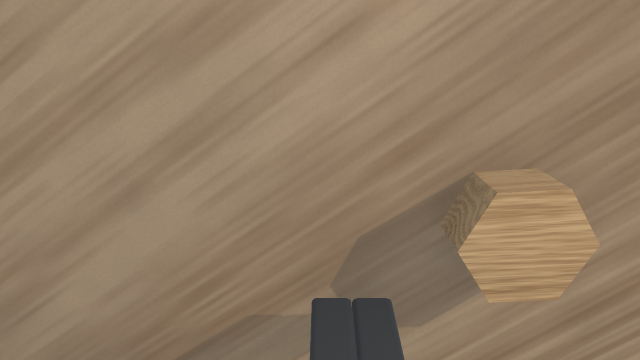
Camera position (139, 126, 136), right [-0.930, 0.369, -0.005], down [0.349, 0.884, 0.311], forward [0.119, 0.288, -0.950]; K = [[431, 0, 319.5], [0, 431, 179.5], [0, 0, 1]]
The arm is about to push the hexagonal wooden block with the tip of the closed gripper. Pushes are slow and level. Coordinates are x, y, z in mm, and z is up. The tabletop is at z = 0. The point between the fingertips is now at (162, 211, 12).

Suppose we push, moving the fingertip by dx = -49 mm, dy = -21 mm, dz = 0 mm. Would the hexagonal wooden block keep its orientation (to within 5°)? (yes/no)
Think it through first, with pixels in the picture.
The push goes from (351, 312) to (476, 210).
In the picture, it goes mostly right.
The center of mass is at (514, 233).
The push's line passes above the center of mass.
Pushing right, above the center of mass, turns it clockwise.
Answer: no
